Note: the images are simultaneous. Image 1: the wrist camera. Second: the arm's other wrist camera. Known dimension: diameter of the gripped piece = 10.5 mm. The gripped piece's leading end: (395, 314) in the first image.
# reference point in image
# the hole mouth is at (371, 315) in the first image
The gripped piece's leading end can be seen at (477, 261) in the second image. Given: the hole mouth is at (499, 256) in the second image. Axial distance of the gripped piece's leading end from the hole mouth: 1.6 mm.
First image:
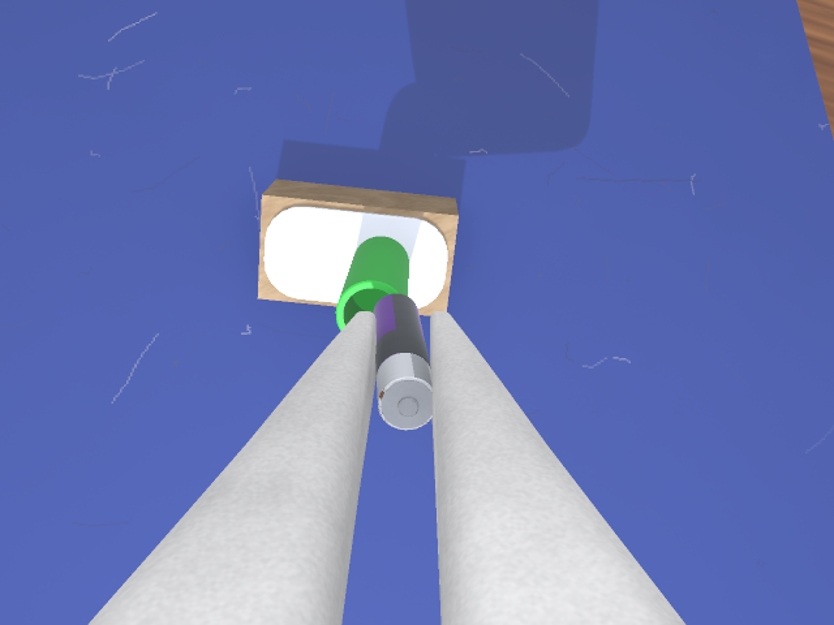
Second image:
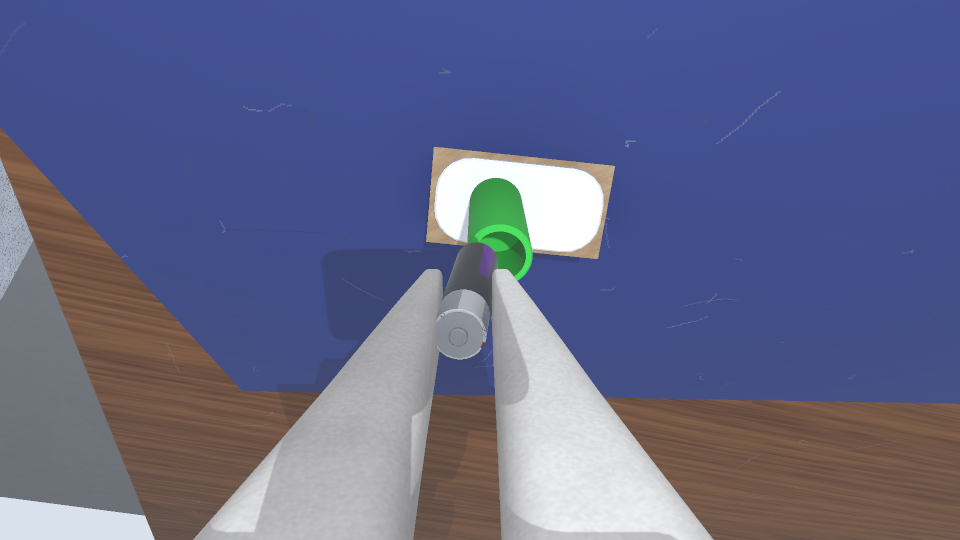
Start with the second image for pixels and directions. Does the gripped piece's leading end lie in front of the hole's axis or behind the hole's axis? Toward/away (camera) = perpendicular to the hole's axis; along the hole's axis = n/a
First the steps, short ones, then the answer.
The second image: tip at (477, 261), hole at (499, 256)
The first image: tip at (395, 314), hole at (371, 315)
Let g be the gap along the axis, d the offset away from the second image's camera, and s the offset to the right in the second image
s ≈ -5.7 mm
In the second image it looks 0.9 mm out along the axis: 0.35 g + 0.93 d + 0.04 s = 0.9
In the first image it looks -1.3 mm out along the axis: 0.32 g - 0.92 d + 0.21 s = -1.3
Solving: g = 1.5 mm, d = 0.6 mm
Answer: behind
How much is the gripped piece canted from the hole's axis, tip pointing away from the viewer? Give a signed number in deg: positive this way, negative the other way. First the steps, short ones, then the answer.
If it were straight, the gripped piece would be seen about 21° from end-on
It's seen about 19° from end-on
Its tail end leans 21 - 19 = 2° toward the viewer, so its tip points away from the viewer
Answer: 2
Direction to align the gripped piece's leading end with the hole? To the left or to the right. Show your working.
Tip at (477, 261), hole at (499, 256)
Gap along the axis ≈ 1.6 mm
Pushed straight in, it lands at (477, 259)
Its miss has a component of 22.6 px to the left
Scale that way ≈ 3.95 px/mm
Offset = 22.6 / 3.95 = 5.7 mm
Answer: right
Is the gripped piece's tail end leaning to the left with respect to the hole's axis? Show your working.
Tip at (477, 261)
30 mm back along its center line: (465, 307)
If it were straight, that would be at (476, 313)
The difference has a component of 10.6 px to the left
At about 4.78 px/mm, that's 10.6 / 4.78 = 2.2 mm
Its tail end leans asin(2.2 / 30) = 4° that way, so its tip points to the right
Answer: yes
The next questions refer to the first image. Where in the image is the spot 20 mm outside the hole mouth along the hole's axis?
(365, 346)
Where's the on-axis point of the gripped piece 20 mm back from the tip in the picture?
(400, 349)
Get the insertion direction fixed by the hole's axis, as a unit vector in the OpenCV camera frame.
[0.00, -0.31, 0.95]
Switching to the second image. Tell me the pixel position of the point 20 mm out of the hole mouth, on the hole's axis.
(502, 287)
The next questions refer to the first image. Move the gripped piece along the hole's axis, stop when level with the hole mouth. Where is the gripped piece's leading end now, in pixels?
(395, 312)
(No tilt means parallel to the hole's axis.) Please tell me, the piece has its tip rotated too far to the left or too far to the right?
Too far to the left.
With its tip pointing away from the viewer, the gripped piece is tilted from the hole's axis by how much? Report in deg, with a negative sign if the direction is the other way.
-2
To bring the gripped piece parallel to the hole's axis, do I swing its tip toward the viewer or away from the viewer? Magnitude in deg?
2° away
